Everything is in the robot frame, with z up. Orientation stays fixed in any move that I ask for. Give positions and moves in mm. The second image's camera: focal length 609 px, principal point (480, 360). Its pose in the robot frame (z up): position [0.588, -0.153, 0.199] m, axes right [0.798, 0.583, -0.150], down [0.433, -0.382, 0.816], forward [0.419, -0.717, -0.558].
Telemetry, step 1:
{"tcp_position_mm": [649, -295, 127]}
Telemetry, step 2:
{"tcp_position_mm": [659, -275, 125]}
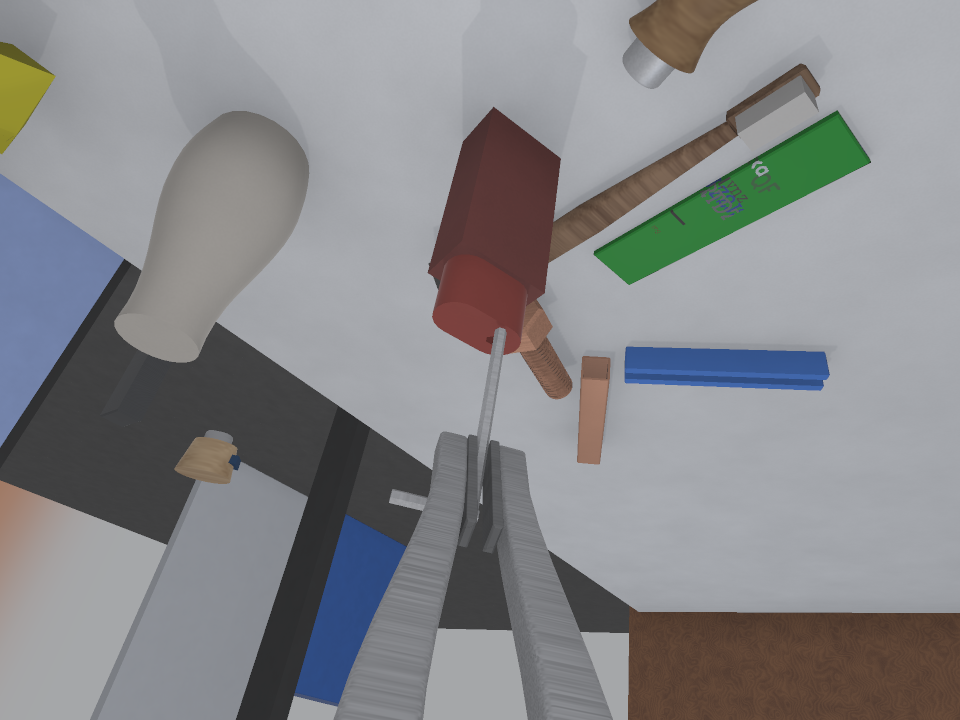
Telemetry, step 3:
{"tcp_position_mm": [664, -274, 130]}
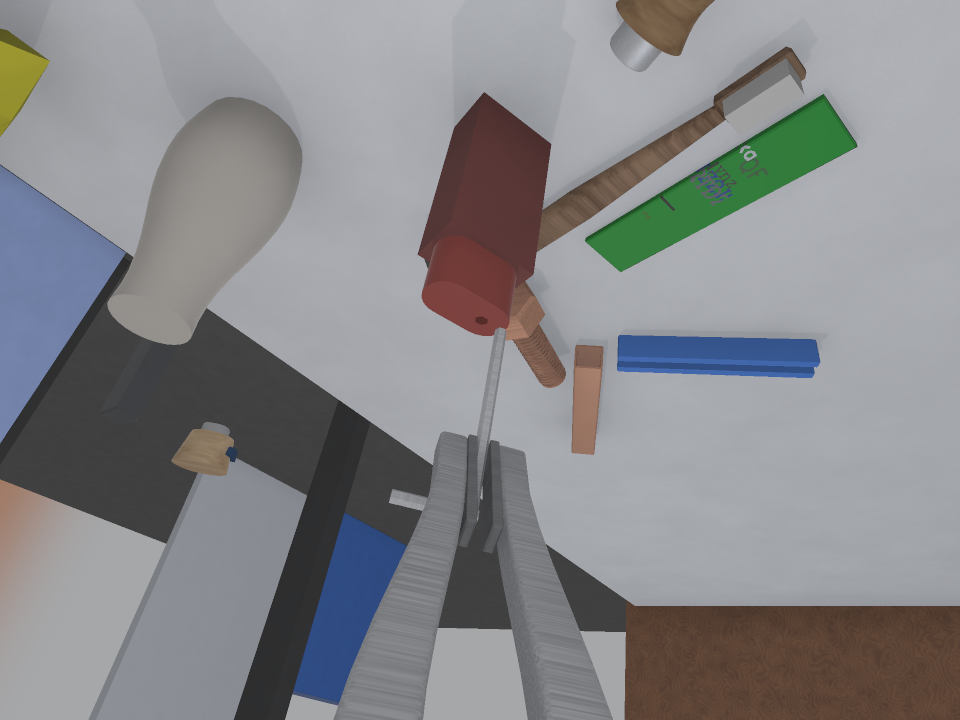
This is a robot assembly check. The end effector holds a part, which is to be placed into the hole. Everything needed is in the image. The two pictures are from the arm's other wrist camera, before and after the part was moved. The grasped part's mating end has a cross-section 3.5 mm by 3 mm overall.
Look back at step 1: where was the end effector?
[649, -295, 127]
